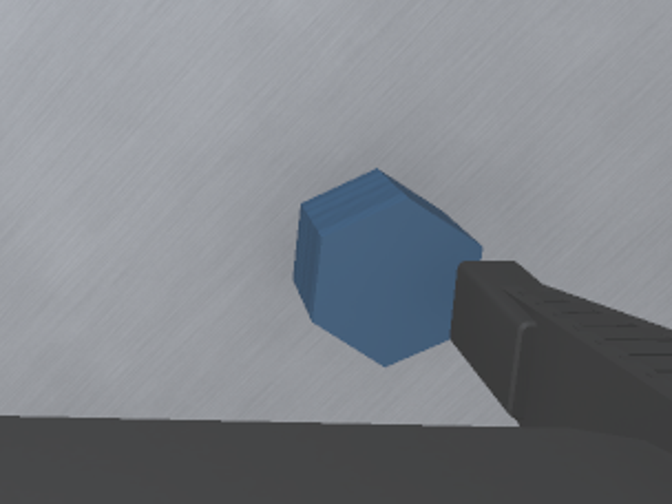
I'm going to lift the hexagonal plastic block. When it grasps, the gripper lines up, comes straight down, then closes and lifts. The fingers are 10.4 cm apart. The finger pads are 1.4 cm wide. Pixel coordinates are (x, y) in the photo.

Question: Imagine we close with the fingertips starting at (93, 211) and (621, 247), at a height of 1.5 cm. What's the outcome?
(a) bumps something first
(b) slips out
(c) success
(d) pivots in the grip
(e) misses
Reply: c
